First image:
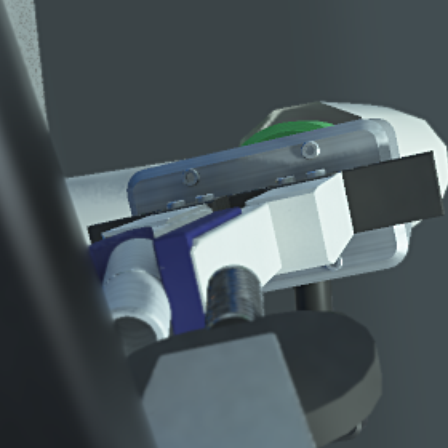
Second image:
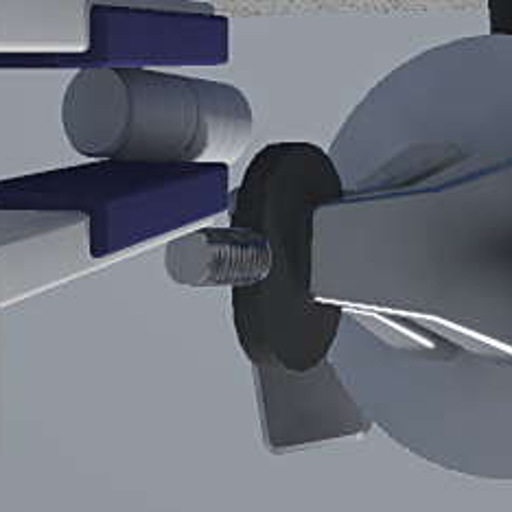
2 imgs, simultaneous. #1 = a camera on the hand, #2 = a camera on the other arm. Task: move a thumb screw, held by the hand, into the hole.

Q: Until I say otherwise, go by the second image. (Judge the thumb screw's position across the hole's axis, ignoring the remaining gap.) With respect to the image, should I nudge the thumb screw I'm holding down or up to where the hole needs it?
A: up

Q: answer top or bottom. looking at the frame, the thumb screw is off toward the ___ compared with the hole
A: bottom

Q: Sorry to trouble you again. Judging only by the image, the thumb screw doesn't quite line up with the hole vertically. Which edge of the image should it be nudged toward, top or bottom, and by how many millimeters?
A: Top, 17.3 mm

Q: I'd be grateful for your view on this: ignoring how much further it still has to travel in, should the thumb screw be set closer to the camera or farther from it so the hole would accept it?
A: closer

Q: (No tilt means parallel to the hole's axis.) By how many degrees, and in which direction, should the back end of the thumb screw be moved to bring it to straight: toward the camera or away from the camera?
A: 2°, toward the camera
